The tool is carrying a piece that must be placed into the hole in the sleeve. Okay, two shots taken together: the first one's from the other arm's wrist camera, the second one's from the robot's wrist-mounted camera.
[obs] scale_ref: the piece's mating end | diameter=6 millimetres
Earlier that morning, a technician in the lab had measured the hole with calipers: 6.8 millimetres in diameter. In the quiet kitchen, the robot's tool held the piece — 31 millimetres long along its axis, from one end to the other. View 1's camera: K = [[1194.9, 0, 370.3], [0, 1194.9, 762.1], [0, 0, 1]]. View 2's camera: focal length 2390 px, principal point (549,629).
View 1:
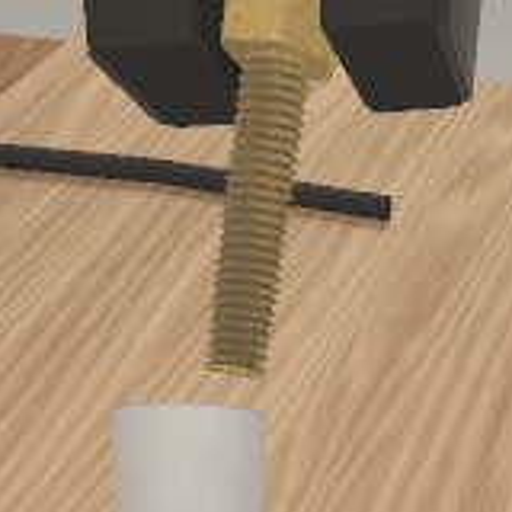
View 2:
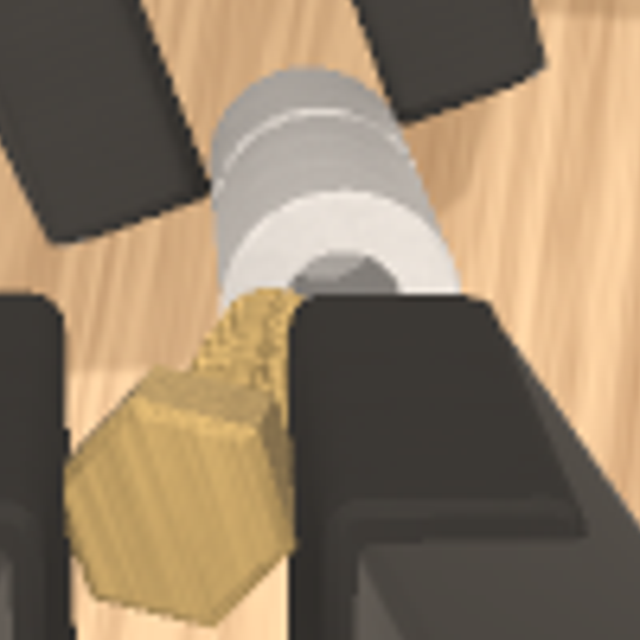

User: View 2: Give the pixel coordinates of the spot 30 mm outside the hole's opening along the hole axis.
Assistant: (391,511)

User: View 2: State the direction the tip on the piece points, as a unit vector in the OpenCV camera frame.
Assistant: [0.03, -0.36, 0.93]

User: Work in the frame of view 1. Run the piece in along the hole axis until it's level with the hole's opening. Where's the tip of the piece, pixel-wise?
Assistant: (234,411)

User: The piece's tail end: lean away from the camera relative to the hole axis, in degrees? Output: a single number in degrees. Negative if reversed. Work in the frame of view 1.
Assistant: -6.9

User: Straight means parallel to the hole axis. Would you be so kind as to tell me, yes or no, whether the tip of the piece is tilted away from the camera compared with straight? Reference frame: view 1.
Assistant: Yes

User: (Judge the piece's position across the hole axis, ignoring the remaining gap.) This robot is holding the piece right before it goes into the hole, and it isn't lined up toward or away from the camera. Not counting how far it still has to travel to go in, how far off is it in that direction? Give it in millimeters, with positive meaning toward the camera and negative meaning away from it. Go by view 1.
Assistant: +1 mm

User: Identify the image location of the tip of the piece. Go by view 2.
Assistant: (272,338)

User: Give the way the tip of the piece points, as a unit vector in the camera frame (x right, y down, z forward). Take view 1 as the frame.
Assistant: [-0.17, 0.95, 0.25]

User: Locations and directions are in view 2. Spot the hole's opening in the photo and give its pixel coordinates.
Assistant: (343,310)

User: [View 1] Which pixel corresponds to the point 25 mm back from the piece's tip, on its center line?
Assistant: (277,64)

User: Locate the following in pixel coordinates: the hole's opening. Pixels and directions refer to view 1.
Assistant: (188,411)

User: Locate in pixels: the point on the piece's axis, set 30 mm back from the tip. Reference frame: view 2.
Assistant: (175,510)

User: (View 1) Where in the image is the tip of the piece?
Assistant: (234,373)

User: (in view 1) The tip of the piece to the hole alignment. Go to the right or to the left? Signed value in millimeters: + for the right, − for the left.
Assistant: -4

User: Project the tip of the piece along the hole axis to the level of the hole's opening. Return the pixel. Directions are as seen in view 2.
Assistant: (270,321)

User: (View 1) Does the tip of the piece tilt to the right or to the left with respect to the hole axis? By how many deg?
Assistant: Left, 8.8°

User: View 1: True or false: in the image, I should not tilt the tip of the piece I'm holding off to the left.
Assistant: True

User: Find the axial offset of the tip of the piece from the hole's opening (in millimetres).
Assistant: 3 mm

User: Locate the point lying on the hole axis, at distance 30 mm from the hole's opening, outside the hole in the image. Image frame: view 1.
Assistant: (182,48)
